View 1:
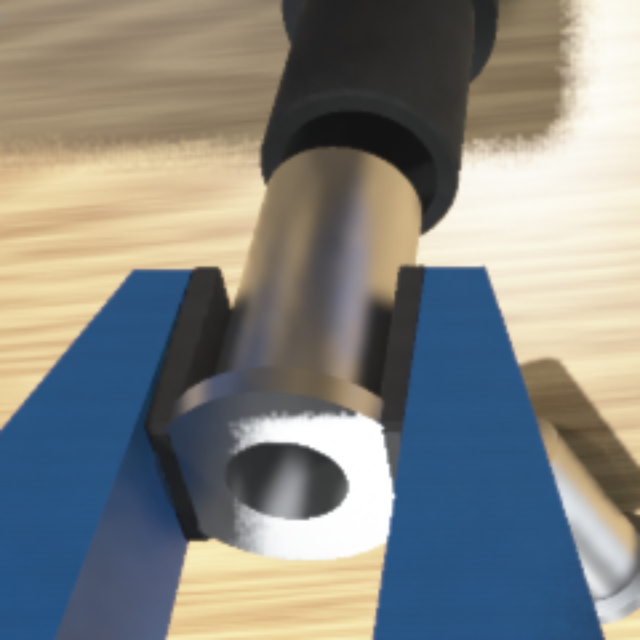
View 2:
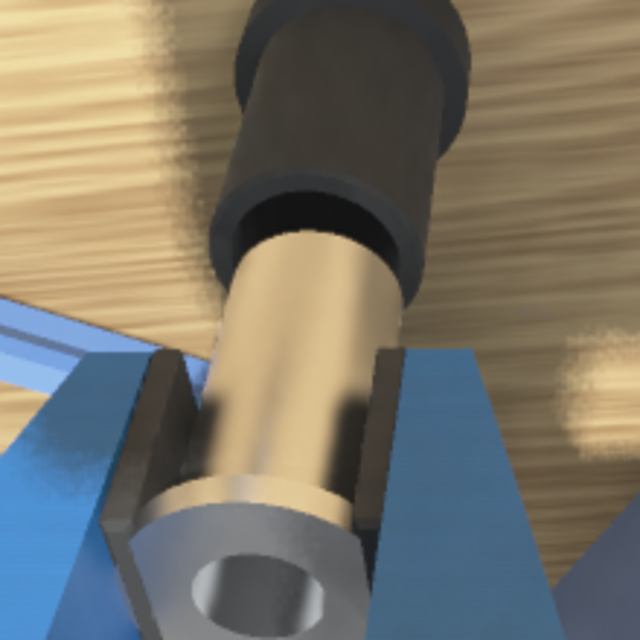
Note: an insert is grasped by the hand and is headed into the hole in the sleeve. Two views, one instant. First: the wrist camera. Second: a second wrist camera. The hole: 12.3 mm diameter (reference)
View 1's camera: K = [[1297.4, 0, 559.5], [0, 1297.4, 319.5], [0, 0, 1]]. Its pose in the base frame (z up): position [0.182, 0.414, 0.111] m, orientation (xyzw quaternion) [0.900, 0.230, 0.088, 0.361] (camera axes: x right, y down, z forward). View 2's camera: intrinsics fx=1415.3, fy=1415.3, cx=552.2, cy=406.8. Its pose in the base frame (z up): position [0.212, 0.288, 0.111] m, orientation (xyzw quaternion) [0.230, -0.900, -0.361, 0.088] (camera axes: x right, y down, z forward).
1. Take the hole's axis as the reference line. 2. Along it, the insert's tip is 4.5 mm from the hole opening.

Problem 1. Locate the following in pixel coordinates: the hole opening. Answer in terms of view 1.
(359, 175)
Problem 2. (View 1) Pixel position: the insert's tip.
(343, 211)
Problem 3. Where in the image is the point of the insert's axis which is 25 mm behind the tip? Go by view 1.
(291, 463)
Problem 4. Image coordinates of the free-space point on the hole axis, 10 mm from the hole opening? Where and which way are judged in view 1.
(343, 258)
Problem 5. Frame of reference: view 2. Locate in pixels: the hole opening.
(315, 260)
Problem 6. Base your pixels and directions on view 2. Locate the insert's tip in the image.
(318, 299)
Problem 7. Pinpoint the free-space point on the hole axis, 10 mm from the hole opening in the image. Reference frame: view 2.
(296, 351)
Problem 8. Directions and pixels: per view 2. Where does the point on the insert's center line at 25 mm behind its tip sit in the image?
(263, 577)
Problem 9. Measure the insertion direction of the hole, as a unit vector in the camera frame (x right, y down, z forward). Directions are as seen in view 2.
[0.01, -0.69, 0.72]
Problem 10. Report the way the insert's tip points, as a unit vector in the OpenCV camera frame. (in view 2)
[0.01, -0.69, 0.72]
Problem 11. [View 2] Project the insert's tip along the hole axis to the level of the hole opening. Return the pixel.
(325, 260)
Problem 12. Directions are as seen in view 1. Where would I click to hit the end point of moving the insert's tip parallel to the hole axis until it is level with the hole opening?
(350, 175)
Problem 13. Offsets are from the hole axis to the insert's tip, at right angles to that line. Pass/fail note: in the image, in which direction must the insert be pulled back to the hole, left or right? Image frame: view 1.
Right
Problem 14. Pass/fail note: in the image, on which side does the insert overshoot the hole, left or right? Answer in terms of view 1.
Left
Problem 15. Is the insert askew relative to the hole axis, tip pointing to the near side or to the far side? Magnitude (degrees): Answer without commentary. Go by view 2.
0 degrees
